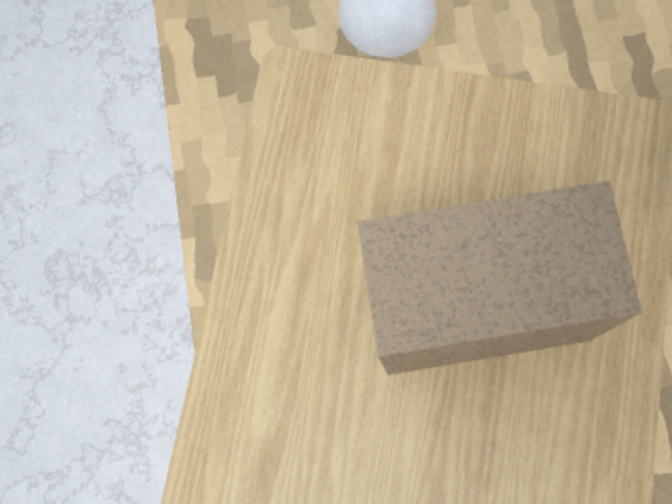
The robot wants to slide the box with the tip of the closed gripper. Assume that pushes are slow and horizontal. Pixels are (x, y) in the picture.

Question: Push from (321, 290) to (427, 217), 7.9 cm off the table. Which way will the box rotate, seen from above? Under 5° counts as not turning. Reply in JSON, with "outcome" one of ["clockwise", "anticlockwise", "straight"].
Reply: {"outcome": "clockwise"}
